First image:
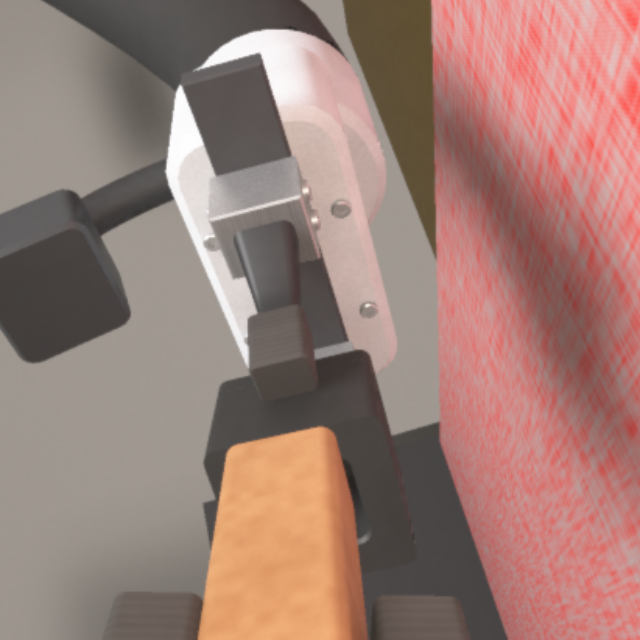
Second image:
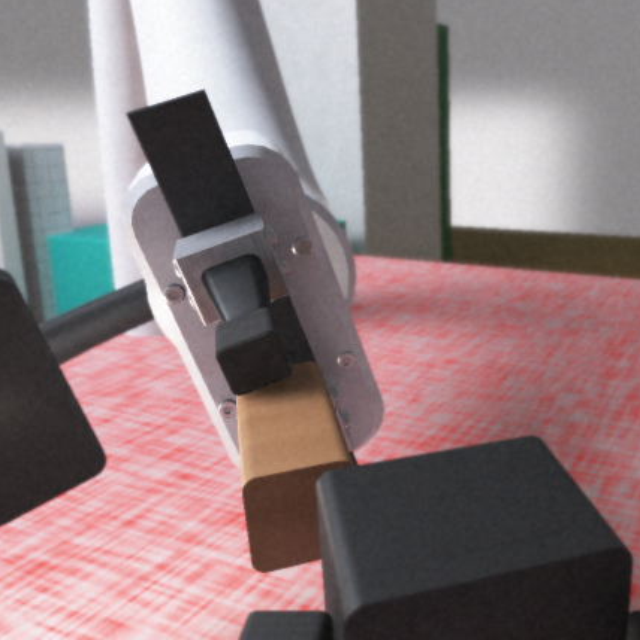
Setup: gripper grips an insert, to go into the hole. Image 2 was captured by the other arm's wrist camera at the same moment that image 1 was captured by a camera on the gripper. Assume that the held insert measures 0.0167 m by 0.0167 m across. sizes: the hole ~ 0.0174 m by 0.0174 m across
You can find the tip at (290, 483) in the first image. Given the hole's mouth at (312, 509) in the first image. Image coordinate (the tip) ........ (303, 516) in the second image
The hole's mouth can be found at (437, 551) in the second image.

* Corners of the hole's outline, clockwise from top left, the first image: (251, 480), (348, 458), (371, 538), (278, 559)
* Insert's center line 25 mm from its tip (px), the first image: (288, 609)
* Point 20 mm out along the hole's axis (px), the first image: (313, 596)
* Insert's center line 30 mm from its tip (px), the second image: (286, 426)
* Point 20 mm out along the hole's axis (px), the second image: (406, 474)
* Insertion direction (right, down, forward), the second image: [0.31, 0.27, -0.91]
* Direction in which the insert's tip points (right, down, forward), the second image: [0.33, 0.25, -0.91]
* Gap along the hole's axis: 15 mm
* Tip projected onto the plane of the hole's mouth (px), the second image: (314, 583)
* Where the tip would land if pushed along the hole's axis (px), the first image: (292, 427)

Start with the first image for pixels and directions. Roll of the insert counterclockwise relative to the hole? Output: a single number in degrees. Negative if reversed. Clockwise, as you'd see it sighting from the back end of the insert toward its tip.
-1.5

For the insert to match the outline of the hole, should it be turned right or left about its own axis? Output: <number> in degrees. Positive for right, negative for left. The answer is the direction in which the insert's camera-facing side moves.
-1.5

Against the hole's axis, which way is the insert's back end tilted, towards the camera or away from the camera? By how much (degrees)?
Towards, 1.2°

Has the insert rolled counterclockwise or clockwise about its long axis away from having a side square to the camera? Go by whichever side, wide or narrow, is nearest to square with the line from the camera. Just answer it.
Counterclockwise

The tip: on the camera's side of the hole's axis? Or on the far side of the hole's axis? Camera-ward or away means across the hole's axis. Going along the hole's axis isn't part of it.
Camera's side

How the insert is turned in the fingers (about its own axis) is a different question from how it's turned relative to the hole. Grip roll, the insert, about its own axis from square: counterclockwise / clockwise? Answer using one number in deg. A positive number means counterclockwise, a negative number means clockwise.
+14.7

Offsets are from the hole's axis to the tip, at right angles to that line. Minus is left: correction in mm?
4 mm
